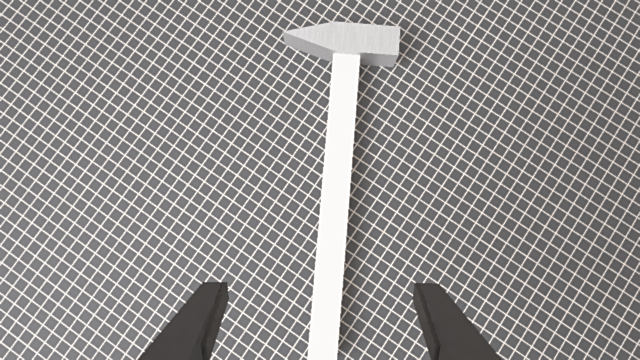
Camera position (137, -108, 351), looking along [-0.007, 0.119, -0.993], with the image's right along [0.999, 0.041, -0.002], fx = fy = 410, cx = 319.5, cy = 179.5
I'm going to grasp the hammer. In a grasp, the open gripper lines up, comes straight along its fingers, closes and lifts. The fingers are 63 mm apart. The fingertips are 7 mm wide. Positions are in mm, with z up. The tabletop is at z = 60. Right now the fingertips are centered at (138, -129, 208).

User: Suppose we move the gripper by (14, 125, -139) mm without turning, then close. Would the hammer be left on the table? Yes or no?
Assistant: No

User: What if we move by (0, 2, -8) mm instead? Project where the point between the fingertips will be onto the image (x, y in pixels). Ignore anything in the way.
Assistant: (320, 282)

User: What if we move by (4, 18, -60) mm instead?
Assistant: (330, 234)
